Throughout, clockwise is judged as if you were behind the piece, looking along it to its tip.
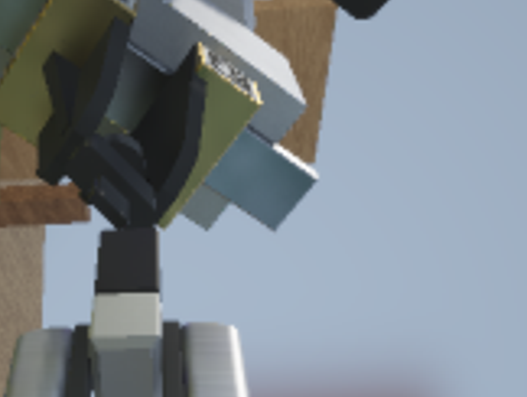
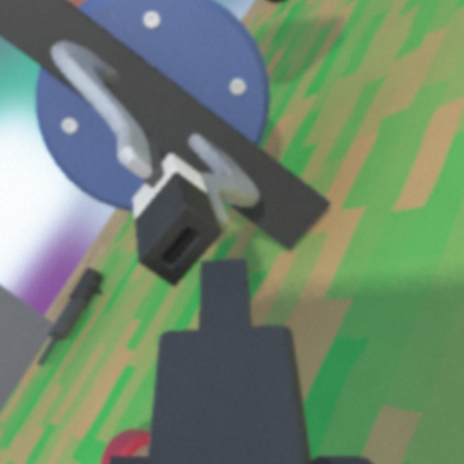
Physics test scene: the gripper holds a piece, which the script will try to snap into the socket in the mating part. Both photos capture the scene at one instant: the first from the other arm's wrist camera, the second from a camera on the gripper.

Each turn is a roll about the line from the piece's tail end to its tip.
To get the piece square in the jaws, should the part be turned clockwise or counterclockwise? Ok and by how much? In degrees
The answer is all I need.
11° clockwise
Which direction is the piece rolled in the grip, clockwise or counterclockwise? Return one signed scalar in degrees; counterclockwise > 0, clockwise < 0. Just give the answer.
11
